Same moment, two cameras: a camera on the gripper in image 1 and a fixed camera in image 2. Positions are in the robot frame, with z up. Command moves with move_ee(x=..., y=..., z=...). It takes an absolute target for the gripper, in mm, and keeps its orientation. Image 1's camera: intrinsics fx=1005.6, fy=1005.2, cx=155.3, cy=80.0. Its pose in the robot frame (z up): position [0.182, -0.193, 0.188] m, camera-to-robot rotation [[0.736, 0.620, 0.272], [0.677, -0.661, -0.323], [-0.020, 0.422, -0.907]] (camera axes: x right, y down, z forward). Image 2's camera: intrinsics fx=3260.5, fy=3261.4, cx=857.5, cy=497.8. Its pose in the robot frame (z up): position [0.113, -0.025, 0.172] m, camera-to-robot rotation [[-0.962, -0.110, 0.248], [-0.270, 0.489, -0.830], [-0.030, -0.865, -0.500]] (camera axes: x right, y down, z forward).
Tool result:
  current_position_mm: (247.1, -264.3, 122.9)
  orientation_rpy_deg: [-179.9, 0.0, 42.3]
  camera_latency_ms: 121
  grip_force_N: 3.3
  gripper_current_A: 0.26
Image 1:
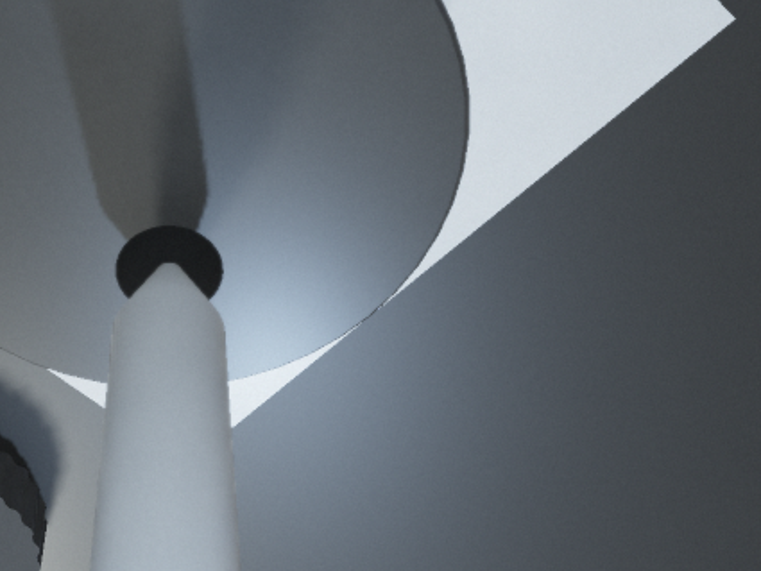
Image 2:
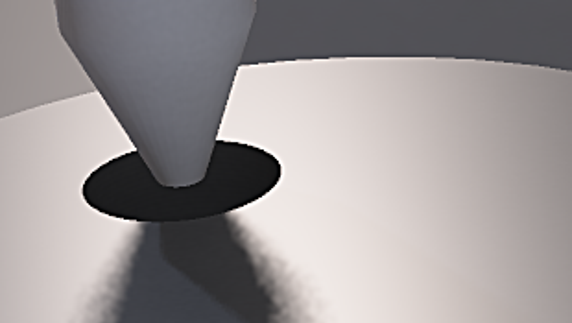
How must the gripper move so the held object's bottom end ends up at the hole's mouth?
move_ee(x=246.9, y=-264.0, z=122.7)
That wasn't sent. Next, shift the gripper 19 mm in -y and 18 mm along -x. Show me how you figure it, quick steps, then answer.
Now at (247.1, -264.3, 122.9)
Move by (-18.0, -19.0, 0.0)
x: 247.1 - 18.0 = 229.1
y: -264.3 - 19.0 = -283.3
z: 122.9 + 0.0 = 122.9
Answer: move_ee(x=229.1, y=-283.3, z=122.9)
